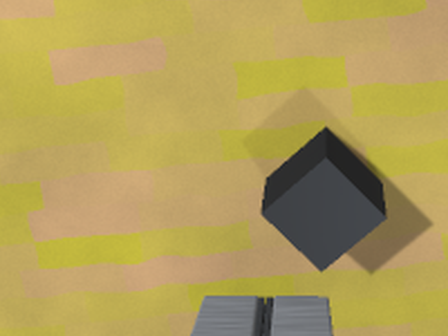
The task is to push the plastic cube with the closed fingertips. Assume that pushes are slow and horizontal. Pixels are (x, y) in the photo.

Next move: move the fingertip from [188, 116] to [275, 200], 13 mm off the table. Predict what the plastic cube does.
It slides, and turns counterclockwise by about 25° (seen from above).
